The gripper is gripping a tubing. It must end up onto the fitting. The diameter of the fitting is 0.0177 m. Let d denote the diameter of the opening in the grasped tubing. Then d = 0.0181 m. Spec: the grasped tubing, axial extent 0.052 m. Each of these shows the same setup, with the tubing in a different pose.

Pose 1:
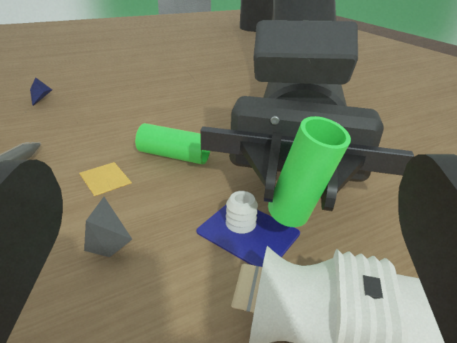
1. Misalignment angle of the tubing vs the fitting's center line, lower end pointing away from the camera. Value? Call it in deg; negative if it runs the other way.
7.6
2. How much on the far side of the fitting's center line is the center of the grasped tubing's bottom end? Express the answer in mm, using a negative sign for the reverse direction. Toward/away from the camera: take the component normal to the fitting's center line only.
-8.6
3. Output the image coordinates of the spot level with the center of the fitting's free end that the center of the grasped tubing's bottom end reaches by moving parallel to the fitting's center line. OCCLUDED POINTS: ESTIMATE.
(287, 214)

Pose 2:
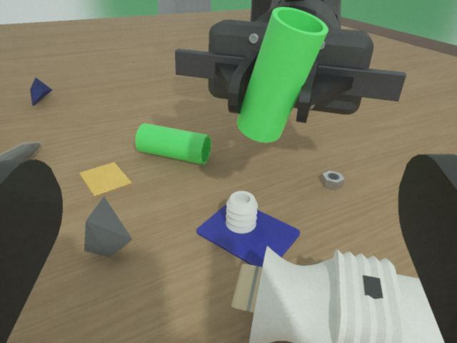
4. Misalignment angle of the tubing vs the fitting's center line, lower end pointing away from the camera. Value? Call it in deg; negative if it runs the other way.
10.9
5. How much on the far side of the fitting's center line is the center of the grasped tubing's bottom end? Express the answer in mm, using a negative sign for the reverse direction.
-3.5
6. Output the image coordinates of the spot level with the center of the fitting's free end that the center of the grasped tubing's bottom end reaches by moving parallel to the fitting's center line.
(252, 203)

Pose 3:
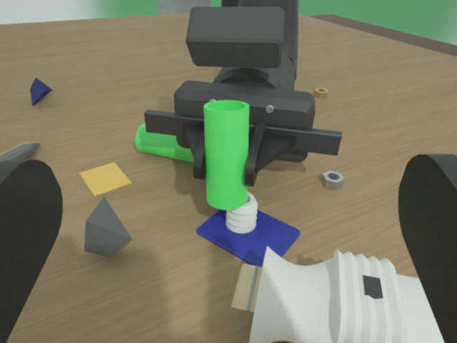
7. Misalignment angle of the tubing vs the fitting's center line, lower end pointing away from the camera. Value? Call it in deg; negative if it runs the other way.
-8.3
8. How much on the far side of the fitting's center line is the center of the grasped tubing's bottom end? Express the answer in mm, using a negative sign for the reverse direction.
-3.9
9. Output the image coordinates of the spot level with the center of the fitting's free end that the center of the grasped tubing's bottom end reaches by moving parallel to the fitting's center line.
(226, 202)

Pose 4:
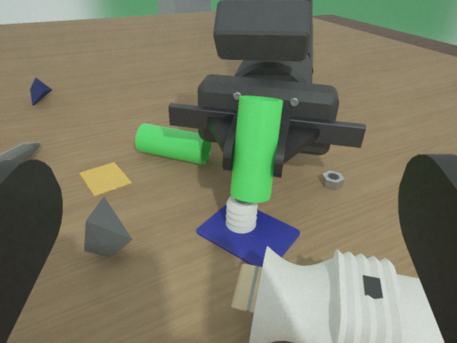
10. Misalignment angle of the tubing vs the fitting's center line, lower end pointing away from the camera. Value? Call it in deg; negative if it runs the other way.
-16.4
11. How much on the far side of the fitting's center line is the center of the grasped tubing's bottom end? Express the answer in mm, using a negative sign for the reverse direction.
-1.6
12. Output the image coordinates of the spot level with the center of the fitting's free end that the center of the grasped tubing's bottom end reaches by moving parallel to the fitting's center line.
(249, 200)

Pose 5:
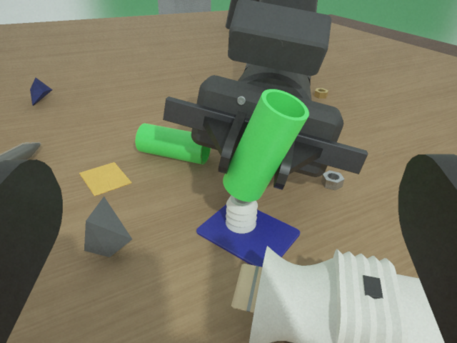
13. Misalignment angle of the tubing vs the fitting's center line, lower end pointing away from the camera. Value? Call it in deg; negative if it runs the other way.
7.7
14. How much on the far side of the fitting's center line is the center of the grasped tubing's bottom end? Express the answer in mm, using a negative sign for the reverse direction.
-6.4
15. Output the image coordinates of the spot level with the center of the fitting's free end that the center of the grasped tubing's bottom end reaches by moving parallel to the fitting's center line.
(241, 205)

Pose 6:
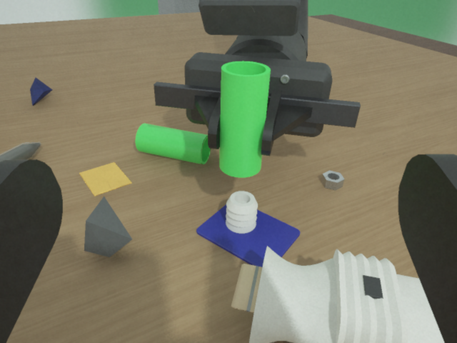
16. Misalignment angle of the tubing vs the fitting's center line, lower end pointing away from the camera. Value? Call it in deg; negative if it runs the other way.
0.0
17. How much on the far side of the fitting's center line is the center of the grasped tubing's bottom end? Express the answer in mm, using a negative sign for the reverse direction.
1.3
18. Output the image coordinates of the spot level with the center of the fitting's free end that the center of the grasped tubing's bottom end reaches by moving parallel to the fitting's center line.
(238, 196)

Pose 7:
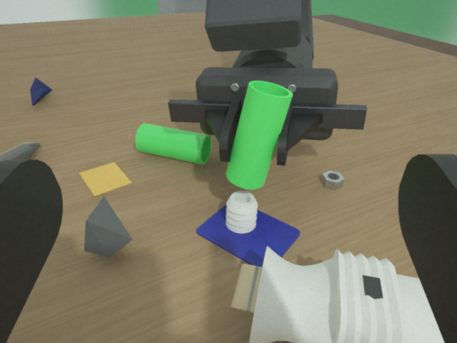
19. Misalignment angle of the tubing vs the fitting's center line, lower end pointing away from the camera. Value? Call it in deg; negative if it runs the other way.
-3.5
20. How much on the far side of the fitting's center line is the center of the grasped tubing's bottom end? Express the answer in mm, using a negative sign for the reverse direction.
6.2
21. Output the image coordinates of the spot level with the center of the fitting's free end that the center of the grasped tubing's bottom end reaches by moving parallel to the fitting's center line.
(244, 191)
